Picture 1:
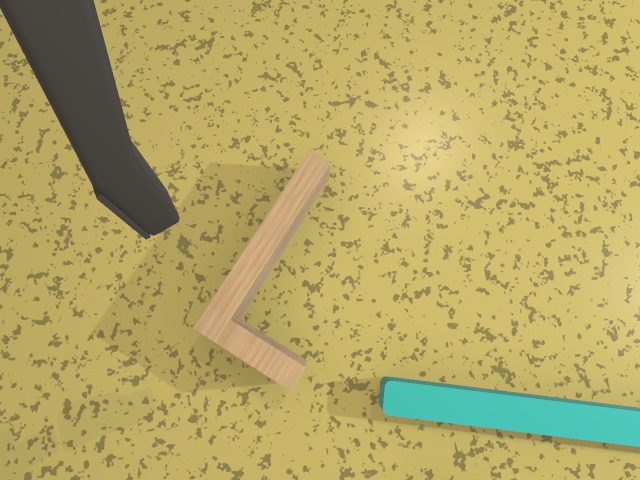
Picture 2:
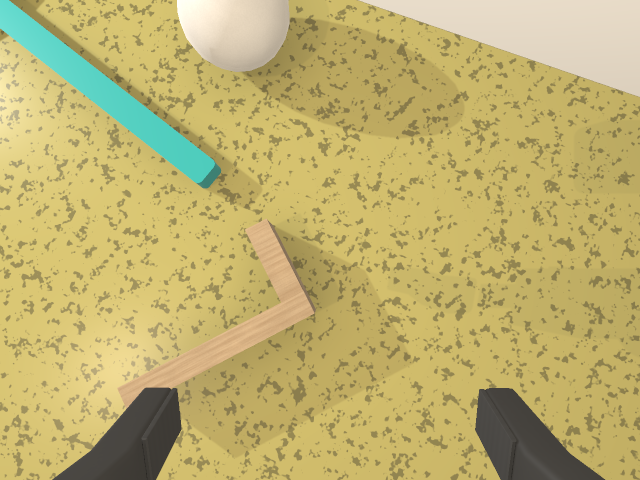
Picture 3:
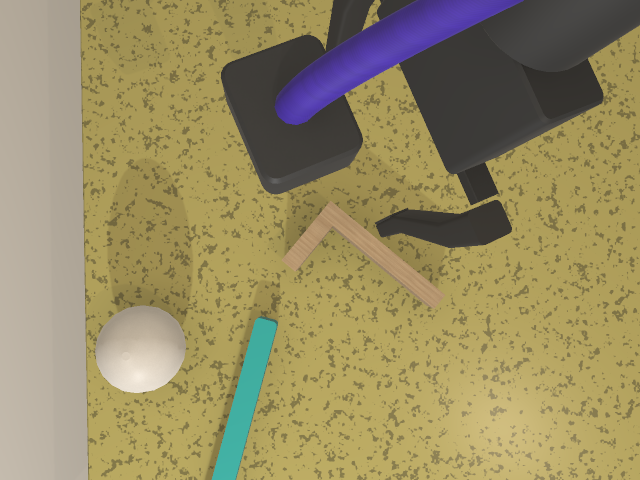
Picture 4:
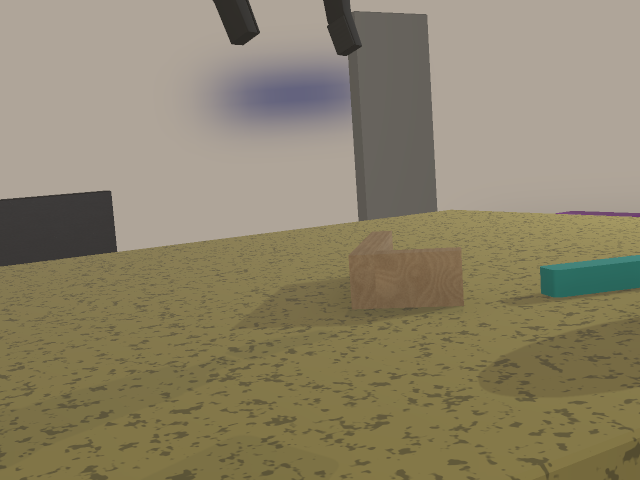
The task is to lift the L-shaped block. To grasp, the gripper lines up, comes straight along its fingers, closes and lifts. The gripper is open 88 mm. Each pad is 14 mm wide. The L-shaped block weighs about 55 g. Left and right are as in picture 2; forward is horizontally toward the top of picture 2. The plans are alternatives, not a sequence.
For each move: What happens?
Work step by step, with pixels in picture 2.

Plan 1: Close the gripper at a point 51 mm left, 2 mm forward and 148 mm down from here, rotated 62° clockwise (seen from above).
Open fingertips: (221, 277) and (280, 395)
Their height above the table: 11 mm
Way in: clear.
The fingers overlap it by 26 mm from their tips.
Width at the pads: 14 mm
Once gripped, the pads press on it head-on.
Weight: about 55 g
Center of mass: (239, 321)
The pads can hold that.
Answer: It's held firmly, and lifts cleanly.

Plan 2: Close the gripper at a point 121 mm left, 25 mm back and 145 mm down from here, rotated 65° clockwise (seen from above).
Open fingertips: (119, 315) and (168, 440)
Their height above the table: 15 mm
Way in: clear.
The fingers overlap it by 20 mm from their tips.
Width at the pads: 14 mm
Once gripped, the pads press on it head-on.
Weight: about 55 g
Center of mass: (239, 321)
The pads can hold that.
Answer: It's held firmly, and lifts cleanly.

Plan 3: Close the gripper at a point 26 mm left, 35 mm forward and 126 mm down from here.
Open fingertips: (215, 286) and (356, 286)
Their height above the table: 34 mm
Way in: clear.
The fingers overlap it by 2 mm from their tips.
They meet a corner or a slope.
That's too steep for friction to hold.
Answer: It slips out of the fingers as they lift.

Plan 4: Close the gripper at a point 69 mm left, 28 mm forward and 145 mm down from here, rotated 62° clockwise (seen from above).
Open fingertips: (196, 238) and (253, 355)
Their height above the table: 15 mm
Way in: clear.
The fingers overlap it by 22 mm from their tips.
Width at the pads: 15 mm
Once gripped, the pads press on it head-on.
Weight: about 55 g
Center of mass: (239, 321)
The pads can hold that.
Answer: It's held firmly, and lifts cleanly.

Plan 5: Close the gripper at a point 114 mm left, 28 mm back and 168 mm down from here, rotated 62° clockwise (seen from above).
Open fingertips: (142, 319) and (194, 431)
Their height above the table: -8 mm
Way in: a finger hits the table at (119, 315).
Answer: A finger hits the table on the way in.
